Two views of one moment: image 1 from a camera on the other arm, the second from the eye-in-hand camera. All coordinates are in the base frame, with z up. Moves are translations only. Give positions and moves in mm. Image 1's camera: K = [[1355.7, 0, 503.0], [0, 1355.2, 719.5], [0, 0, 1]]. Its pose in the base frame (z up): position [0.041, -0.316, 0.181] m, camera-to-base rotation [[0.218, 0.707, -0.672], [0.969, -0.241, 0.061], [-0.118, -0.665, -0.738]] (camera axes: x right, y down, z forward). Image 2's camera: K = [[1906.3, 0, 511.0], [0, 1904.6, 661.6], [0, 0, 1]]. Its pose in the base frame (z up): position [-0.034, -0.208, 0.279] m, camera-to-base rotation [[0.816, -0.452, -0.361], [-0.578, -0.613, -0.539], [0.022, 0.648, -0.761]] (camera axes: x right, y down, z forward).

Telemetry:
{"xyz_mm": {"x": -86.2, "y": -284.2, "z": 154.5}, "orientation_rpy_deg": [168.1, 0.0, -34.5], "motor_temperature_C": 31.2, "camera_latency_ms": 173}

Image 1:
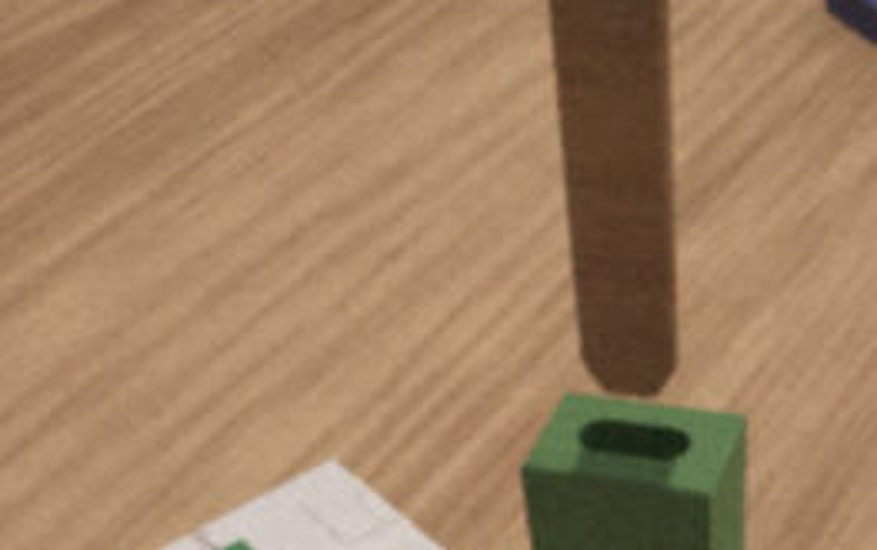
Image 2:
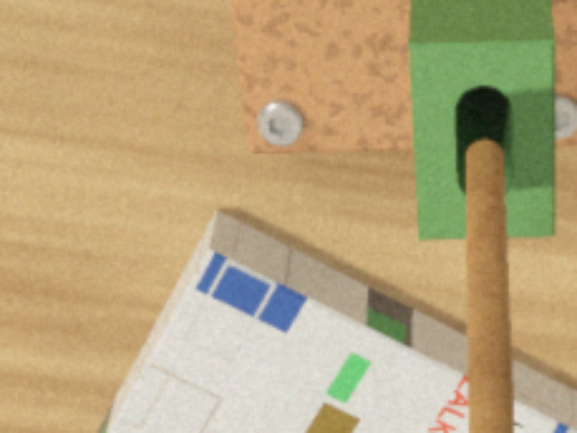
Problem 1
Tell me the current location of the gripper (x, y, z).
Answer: {"x": -86.2, "y": -284.2, "z": 154.5}
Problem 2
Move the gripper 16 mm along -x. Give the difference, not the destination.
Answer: {"x": -16.0, "y": 0.0, "z": 0.0}
